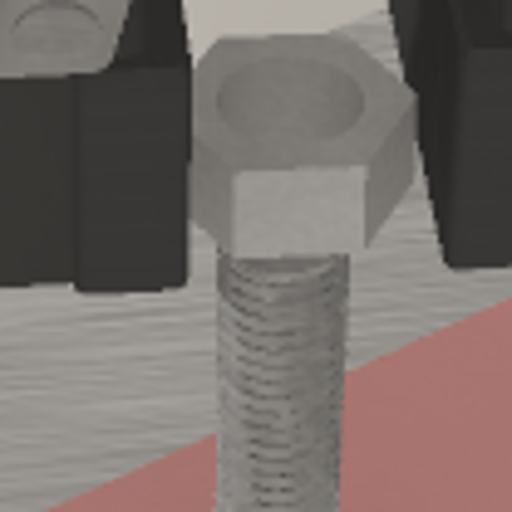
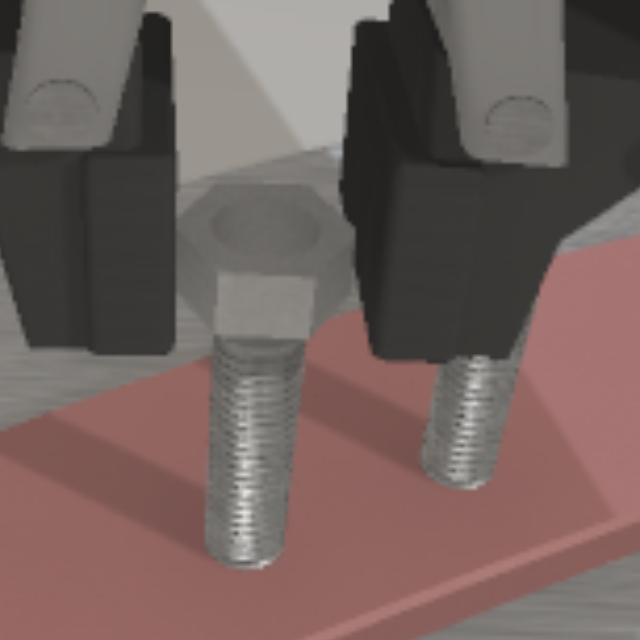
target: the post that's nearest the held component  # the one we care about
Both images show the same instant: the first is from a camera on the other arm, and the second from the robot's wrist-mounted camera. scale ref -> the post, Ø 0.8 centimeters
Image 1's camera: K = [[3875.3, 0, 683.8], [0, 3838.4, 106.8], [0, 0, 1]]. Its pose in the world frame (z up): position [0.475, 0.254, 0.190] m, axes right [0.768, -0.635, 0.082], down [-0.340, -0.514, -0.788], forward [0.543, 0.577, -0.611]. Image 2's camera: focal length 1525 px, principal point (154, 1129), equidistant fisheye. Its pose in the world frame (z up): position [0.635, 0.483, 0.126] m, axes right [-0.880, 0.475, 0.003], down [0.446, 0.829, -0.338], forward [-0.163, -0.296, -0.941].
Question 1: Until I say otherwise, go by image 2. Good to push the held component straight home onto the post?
Yes. It's lined up and straight, so push it straight on.
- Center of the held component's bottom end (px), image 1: (289, 190)
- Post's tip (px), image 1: (284, 234)
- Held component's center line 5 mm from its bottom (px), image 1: (290, 124)
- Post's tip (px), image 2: (260, 322)
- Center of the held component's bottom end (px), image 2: (260, 291)
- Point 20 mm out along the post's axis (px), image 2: (275, 128)
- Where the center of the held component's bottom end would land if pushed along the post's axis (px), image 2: (258, 322)
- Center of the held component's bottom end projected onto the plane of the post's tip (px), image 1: (287, 235)
